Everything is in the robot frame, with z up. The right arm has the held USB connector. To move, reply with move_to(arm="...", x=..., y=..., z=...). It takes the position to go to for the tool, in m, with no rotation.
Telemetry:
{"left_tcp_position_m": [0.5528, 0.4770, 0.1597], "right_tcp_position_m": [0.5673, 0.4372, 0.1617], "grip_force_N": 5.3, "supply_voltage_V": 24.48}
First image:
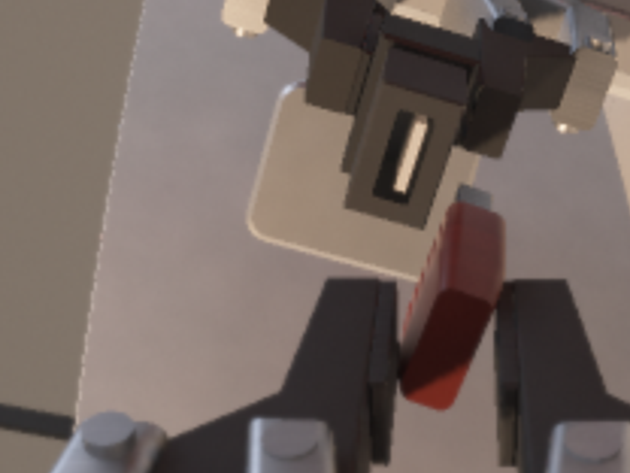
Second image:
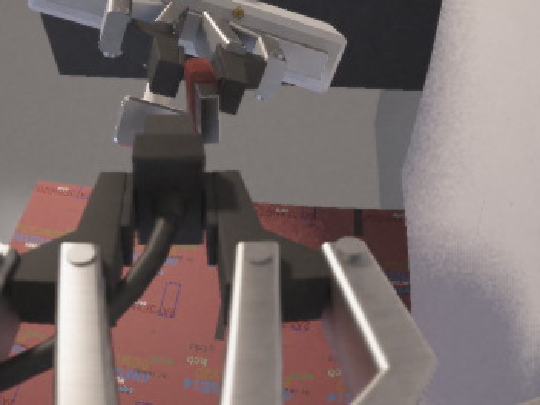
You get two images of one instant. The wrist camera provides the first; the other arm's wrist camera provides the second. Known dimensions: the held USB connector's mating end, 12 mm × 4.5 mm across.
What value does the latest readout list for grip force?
5.3 N
